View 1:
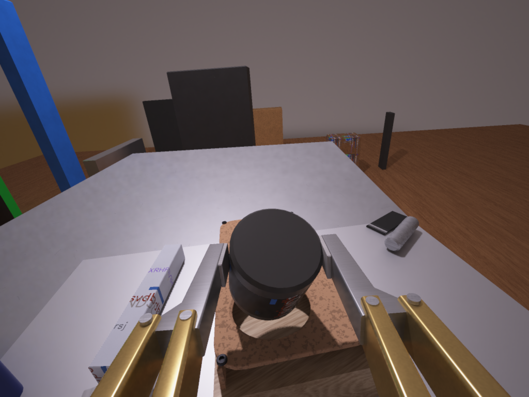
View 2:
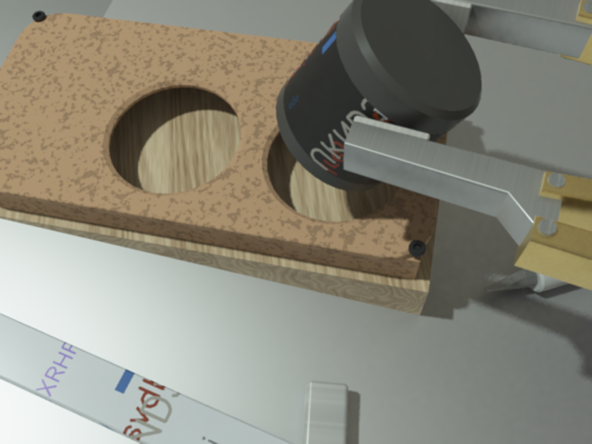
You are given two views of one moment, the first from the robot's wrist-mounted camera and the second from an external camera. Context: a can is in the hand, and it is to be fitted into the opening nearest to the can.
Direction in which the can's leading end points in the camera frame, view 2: [-0.49, 0.42, 0.76]
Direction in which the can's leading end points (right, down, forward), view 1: [-0.12, 0.65, 0.75]
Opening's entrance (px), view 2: (336, 158)
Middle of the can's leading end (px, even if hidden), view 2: (333, 132)
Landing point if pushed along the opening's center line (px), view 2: (333, 161)
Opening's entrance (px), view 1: (270, 303)
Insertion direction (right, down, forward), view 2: [0.06, 0.48, 0.88]
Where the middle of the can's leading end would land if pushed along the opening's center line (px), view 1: (268, 303)
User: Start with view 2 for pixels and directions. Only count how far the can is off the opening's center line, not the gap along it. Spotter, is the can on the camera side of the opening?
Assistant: Yes
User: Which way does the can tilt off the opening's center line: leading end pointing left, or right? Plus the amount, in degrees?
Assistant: Left, 32.6°
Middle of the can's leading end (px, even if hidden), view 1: (265, 281)
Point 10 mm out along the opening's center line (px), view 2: (336, 144)
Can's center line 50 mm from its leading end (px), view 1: (276, 246)
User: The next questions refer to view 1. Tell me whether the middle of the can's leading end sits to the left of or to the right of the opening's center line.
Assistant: Left
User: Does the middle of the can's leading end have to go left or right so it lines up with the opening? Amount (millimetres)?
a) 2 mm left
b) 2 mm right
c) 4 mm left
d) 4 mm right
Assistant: b
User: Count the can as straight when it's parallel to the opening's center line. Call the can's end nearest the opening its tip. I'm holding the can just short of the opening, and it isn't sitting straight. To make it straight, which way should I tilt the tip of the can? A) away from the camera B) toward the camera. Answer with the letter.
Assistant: B
